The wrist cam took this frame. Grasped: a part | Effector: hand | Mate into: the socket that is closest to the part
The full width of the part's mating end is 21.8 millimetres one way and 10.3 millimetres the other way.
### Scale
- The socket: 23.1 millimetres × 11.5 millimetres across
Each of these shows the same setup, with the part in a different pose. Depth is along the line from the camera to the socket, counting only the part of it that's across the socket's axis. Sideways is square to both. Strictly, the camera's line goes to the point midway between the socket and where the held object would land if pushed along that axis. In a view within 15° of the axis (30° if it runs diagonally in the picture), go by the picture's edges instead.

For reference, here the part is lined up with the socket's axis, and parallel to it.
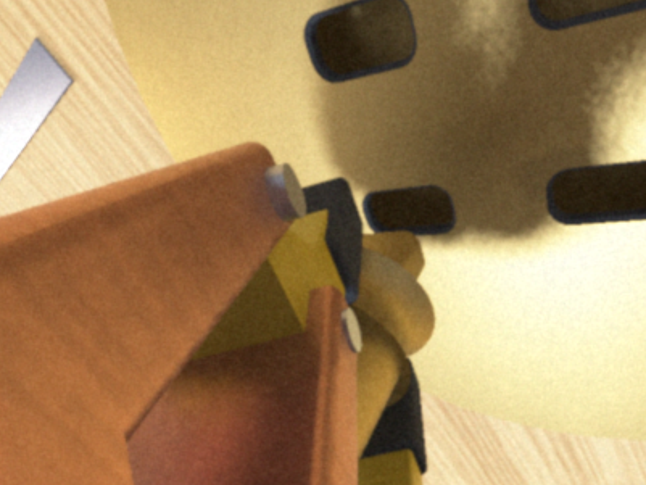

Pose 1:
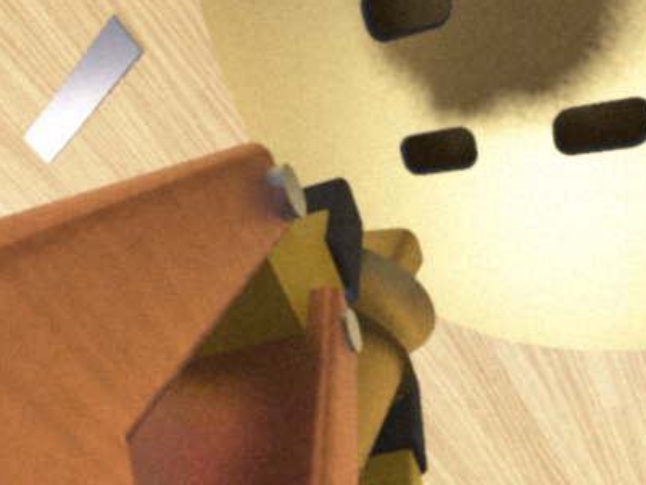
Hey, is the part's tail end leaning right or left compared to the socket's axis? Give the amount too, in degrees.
Right, 1.3°
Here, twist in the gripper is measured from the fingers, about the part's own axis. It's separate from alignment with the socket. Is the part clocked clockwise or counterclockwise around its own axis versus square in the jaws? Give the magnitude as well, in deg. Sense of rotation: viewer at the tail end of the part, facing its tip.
0.0°
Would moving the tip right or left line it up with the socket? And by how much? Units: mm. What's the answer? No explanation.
Left, 2.3 mm
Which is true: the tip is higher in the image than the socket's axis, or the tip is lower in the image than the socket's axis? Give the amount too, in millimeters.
Higher, 0.6 mm
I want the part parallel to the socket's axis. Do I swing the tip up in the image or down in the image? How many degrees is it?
Down, 1.6°
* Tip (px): (377, 248)
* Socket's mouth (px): (438, 152)
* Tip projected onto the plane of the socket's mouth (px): (445, 151)
